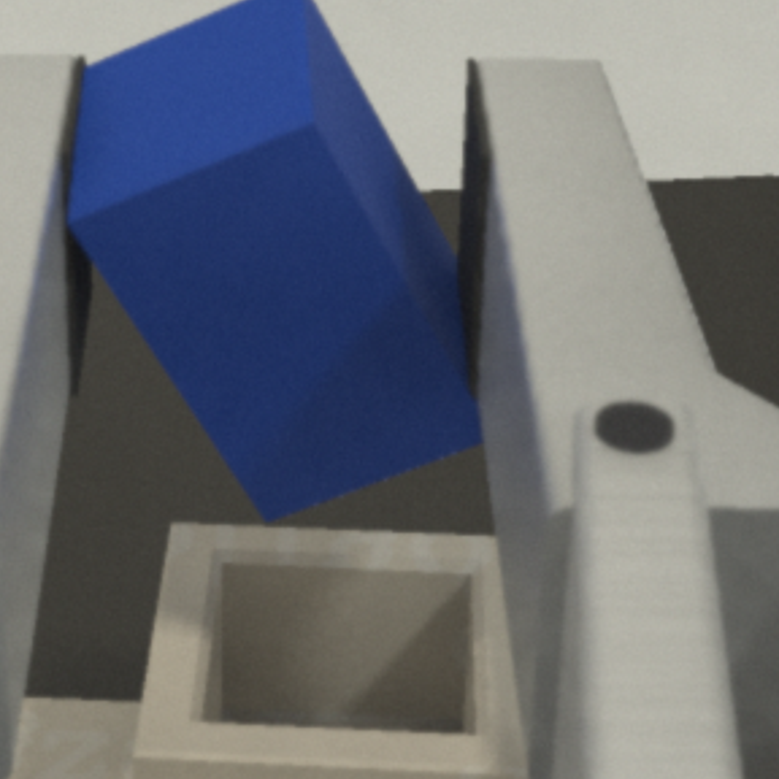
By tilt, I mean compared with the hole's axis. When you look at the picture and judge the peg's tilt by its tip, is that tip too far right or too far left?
The tip is too far right.
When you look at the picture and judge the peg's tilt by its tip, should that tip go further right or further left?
The tip should go further left.
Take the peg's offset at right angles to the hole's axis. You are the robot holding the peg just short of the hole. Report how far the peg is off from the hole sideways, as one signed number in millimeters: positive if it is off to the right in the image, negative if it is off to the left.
+2 mm
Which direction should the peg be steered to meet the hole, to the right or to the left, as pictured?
It should be steered to the left.
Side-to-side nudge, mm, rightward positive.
-2 mm
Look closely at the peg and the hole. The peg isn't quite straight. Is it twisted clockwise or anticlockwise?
anticlockwise
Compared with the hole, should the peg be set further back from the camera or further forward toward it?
Further forward
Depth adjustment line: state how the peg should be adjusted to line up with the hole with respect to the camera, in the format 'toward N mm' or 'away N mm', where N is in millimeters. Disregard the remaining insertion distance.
toward 1 mm
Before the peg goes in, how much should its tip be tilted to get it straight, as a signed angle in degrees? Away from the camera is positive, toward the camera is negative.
-12°
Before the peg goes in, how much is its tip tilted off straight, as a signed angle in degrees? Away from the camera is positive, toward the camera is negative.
+12°
